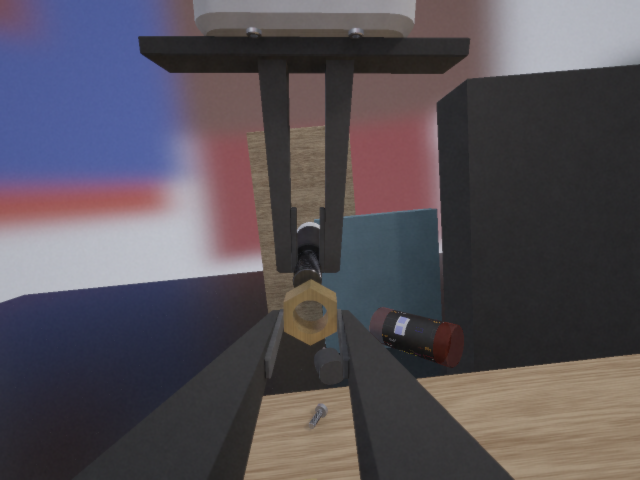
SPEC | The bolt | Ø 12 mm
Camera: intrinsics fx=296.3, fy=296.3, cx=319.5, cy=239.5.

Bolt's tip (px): (307, 282)
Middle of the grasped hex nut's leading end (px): (311, 305)
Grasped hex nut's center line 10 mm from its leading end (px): (310, 317)
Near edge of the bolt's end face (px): (307, 269)
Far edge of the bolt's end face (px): (306, 295)
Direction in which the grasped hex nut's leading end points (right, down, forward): [0.00, -0.18, 0.98]
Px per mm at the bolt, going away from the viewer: 2.3
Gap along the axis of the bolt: 3.4 mm
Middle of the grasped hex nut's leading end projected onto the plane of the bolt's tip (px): (311, 301)

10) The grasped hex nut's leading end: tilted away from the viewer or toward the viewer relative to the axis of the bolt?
Away

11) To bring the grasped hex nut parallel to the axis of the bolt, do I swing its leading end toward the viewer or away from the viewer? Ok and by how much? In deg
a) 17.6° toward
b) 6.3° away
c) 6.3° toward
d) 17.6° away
c

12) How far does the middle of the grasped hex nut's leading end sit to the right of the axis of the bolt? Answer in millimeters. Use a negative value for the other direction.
1.9

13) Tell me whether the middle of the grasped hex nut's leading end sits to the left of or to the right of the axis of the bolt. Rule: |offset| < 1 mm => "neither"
Right

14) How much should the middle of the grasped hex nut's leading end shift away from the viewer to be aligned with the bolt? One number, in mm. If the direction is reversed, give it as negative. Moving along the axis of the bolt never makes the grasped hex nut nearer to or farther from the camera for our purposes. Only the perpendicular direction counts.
-8.4

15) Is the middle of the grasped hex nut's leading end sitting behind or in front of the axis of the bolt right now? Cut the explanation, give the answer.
Behind
